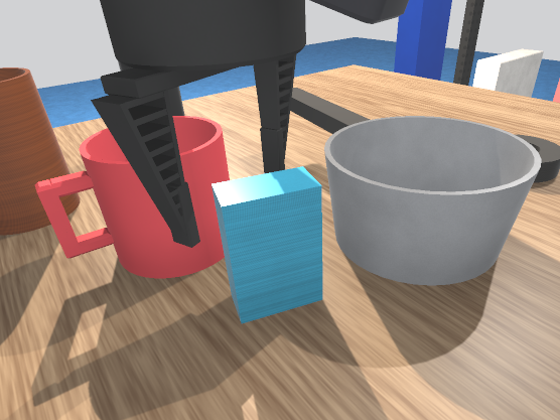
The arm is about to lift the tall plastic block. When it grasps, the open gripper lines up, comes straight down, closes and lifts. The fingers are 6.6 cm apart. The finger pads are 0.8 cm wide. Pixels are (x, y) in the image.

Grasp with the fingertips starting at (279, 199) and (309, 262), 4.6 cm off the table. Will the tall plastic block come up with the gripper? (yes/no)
yes
